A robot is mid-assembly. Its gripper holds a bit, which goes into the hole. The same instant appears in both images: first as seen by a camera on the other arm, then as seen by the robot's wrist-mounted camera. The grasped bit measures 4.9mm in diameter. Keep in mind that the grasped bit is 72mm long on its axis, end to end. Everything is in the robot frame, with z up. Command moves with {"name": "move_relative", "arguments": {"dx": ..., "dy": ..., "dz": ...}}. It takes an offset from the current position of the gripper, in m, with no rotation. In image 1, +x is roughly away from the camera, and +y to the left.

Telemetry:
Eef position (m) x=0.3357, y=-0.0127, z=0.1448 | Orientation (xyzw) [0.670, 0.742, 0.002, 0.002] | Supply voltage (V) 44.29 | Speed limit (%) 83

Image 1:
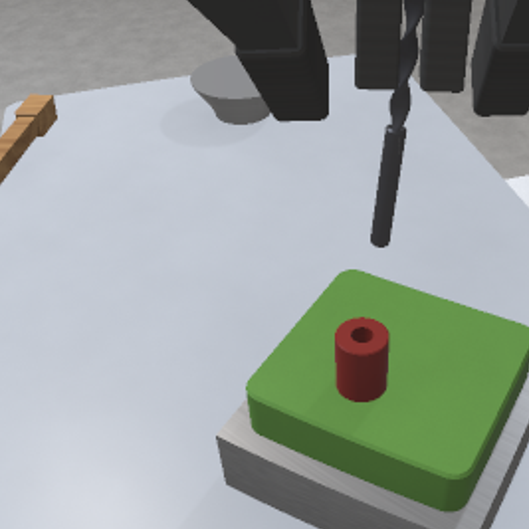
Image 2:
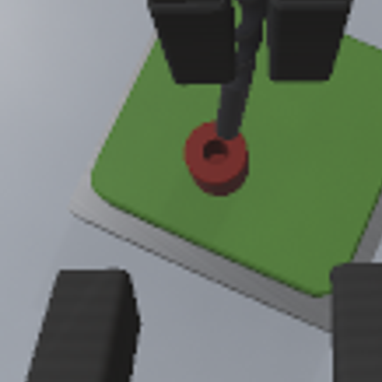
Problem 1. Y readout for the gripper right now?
-0.0127
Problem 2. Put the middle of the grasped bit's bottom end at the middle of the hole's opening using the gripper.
{"name": "move_relative", "arguments": {"dx": 0.0021, "dy": 0.0041, "dz": -0.0346}}
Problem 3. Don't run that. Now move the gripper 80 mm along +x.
{"name": "move_relative", "arguments": {"dx": 0.0800, "dy": 0.0000, "dz": 0.0000}}
